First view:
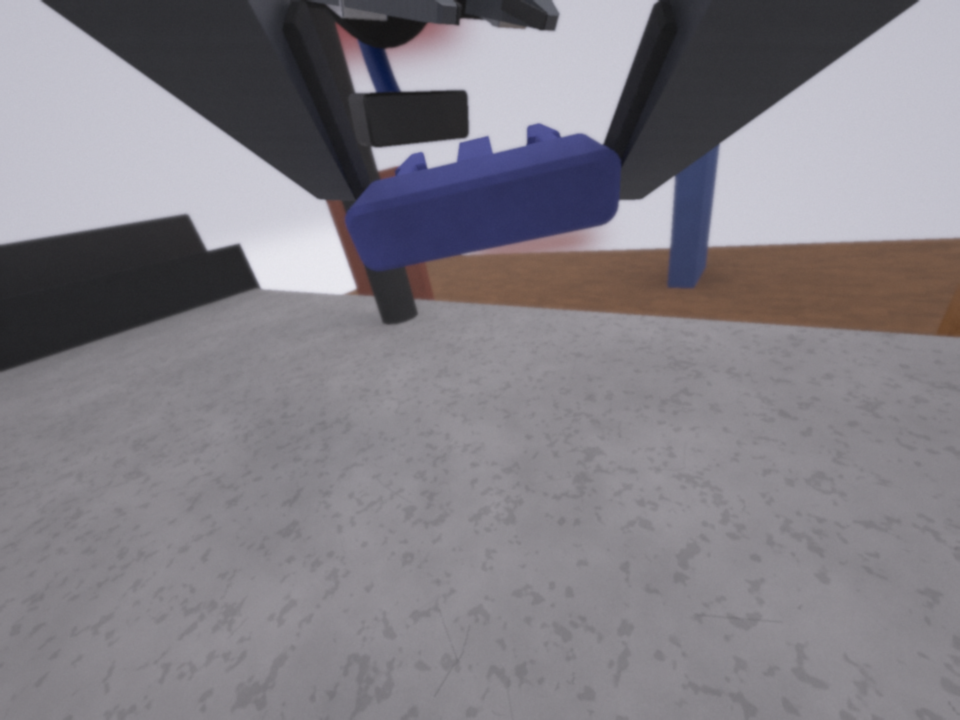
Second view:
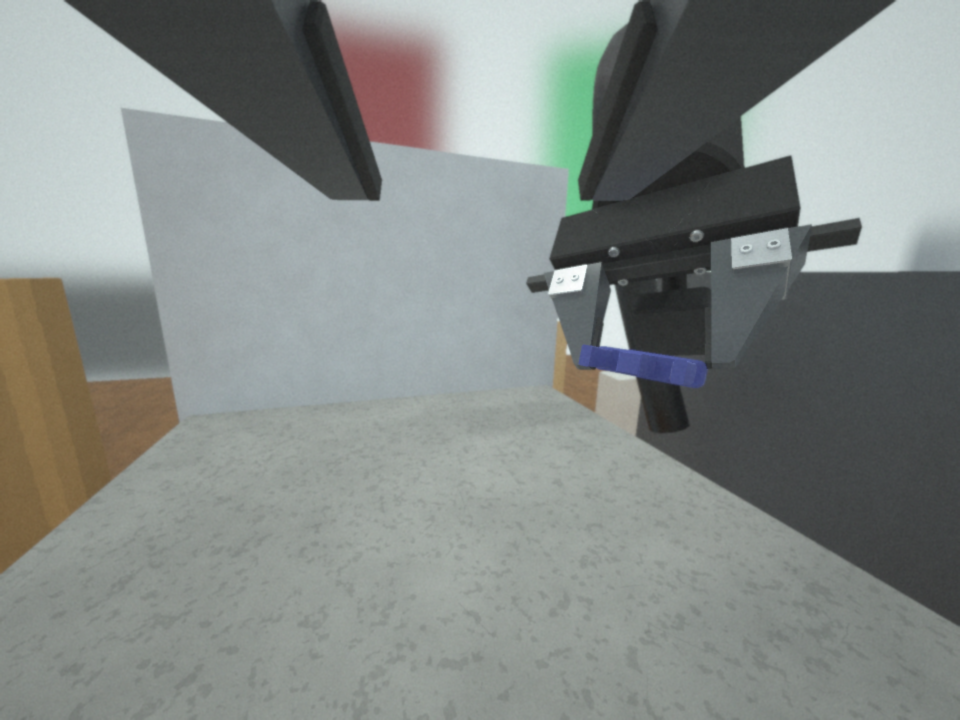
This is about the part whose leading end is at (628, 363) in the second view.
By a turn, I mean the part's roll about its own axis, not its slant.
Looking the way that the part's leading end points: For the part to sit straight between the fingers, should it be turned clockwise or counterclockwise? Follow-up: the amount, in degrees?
Clockwise, 12°
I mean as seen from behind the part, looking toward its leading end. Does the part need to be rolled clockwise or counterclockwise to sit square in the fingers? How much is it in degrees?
Clockwise, 12°
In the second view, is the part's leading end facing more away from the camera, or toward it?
Toward
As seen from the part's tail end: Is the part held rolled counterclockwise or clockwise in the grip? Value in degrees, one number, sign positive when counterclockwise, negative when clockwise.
12
